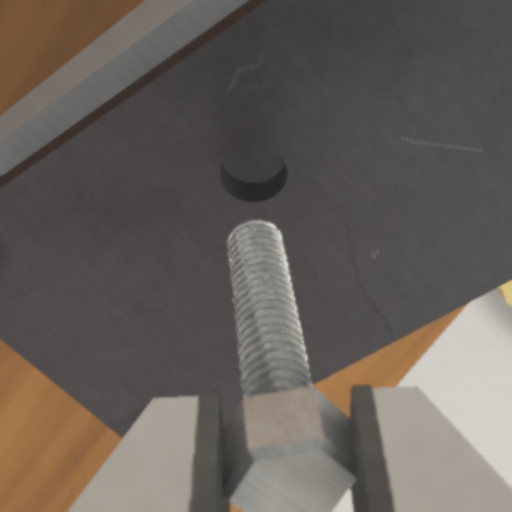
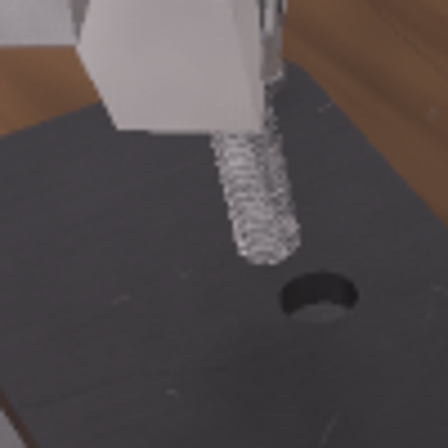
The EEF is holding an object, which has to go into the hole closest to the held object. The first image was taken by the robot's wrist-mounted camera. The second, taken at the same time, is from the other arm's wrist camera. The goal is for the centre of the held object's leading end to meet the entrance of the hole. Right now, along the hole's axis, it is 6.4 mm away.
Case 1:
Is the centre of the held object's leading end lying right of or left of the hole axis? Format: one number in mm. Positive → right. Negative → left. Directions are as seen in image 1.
0

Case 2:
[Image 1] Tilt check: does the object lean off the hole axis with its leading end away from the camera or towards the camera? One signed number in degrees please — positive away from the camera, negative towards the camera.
-3

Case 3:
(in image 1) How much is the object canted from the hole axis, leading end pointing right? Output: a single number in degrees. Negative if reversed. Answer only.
-6

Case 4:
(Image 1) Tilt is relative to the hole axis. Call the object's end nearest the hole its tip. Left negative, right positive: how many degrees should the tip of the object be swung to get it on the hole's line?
6°

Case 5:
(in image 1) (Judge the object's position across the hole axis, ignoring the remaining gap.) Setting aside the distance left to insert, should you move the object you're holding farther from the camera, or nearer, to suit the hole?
Nearer

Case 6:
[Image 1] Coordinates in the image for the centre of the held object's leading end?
(254, 240)

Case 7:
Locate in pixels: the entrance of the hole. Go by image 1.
(253, 174)

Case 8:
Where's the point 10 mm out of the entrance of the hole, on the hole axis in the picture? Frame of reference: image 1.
(253, 229)

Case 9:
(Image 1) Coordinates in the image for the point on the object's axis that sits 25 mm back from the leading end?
(288, 459)

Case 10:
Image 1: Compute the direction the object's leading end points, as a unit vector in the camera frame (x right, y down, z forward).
[-0.11, -0.49, 0.87]

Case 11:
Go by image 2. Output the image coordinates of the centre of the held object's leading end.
(268, 243)

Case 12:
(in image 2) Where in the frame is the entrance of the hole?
(318, 297)

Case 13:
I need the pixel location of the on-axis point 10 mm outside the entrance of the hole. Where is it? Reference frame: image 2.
(309, 214)

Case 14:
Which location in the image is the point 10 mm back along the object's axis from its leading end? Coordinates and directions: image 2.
(251, 164)

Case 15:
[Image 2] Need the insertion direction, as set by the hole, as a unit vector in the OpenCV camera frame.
[0.05, 0.69, 0.72]

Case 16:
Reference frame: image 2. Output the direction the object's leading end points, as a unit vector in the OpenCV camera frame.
[0.11, 0.62, 0.78]

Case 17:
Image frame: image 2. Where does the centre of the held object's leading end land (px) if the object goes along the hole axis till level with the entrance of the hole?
(275, 295)

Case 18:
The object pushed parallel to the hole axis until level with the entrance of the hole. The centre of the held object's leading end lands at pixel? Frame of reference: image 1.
(254, 205)
